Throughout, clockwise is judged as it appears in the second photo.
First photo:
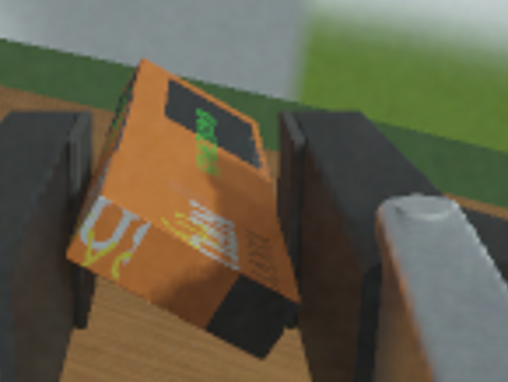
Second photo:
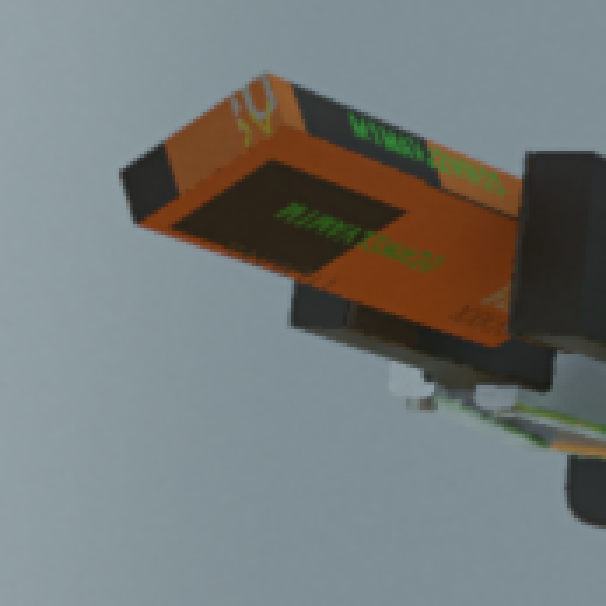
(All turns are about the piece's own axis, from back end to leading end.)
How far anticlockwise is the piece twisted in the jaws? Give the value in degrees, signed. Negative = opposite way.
30

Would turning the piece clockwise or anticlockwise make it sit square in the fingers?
clockwise
